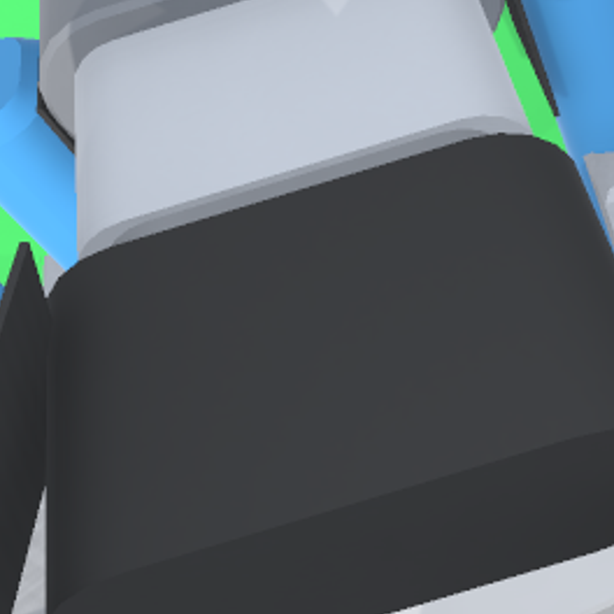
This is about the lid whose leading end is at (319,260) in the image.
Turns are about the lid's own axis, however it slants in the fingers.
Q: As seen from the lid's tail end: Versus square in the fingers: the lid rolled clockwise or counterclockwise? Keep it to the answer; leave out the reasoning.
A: counterclockwise

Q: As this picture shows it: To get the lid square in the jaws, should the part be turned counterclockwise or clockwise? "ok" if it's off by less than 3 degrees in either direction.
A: clockwise
